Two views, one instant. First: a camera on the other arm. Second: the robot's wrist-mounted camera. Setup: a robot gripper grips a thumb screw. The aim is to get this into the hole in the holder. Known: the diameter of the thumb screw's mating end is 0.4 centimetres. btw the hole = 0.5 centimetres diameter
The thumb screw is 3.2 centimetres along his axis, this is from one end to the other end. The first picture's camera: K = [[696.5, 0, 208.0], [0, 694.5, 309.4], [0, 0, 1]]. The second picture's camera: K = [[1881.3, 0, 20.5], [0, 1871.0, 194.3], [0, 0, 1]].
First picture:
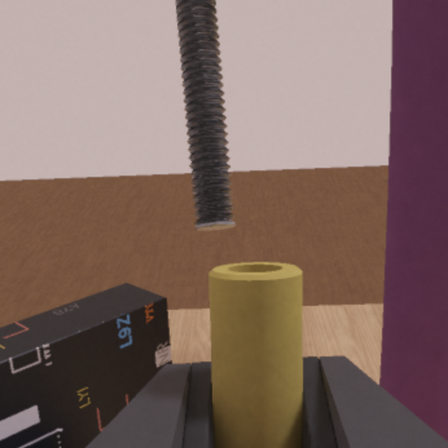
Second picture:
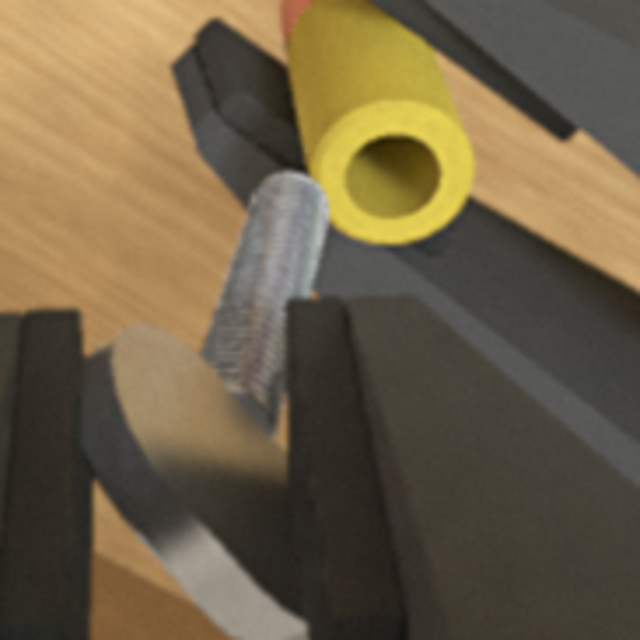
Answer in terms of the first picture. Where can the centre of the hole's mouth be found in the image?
(255, 268)
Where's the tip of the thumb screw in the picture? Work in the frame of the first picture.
(215, 227)
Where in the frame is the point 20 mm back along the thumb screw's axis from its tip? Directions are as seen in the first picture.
(196, 17)
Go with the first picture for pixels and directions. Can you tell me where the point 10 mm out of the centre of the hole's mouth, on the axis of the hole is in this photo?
(253, 154)
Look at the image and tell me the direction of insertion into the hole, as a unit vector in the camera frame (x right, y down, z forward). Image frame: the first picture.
[0.03, 0.98, 0.21]
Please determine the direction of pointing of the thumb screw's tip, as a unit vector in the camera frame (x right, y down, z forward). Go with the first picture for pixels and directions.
[0.09, 1.00, 0.01]
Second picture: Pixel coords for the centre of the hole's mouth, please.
(392, 176)
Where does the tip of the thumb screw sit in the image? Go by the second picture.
(290, 206)
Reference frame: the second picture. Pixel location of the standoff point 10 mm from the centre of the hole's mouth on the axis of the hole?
(419, 269)
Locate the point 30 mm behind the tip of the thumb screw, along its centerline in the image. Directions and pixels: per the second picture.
(199, 518)
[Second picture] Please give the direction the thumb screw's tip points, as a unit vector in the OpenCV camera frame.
[0.24, -0.37, 0.90]
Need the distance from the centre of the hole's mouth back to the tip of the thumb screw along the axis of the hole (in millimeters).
3.3 mm
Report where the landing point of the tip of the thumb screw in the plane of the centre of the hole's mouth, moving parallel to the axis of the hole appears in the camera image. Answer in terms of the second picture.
(286, 177)
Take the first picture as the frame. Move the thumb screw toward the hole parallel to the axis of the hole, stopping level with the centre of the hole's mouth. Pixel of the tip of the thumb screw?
(216, 262)
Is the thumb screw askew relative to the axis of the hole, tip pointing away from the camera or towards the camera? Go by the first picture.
Towards
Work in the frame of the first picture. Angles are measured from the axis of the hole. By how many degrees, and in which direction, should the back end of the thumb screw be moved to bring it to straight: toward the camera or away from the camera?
11°, toward the camera
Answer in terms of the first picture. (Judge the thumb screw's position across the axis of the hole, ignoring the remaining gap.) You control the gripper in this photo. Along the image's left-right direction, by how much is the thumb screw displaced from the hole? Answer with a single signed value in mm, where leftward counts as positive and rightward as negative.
+3.6 mm
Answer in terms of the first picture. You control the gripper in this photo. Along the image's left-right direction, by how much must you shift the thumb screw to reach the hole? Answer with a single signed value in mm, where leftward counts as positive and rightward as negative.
-3.6 mm
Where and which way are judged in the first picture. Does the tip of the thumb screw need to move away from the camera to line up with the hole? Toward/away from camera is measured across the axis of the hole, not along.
No
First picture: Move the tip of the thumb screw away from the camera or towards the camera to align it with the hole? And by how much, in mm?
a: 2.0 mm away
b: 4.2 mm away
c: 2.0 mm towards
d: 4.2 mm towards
d
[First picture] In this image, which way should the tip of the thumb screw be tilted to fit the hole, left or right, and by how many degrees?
Left, 4 degrees
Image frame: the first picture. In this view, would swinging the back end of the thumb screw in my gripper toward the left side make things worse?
Yes
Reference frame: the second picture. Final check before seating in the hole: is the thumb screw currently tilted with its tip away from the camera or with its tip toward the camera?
It is tilted with its tip 7° away from the camera.
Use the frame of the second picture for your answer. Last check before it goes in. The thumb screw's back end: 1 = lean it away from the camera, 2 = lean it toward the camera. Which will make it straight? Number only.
1
